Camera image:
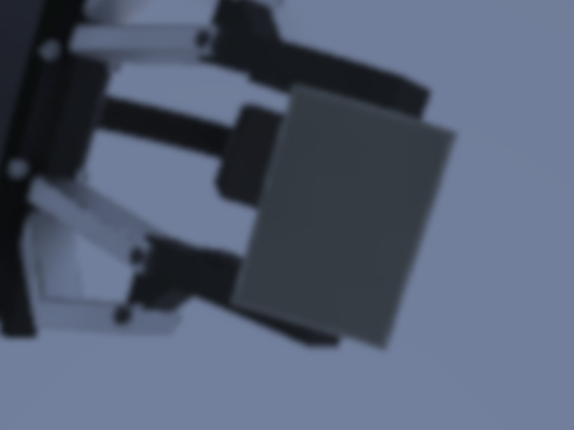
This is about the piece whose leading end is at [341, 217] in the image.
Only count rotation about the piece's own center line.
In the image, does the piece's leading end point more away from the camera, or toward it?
toward
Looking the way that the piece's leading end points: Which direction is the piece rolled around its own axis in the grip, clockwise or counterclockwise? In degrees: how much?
2° clockwise
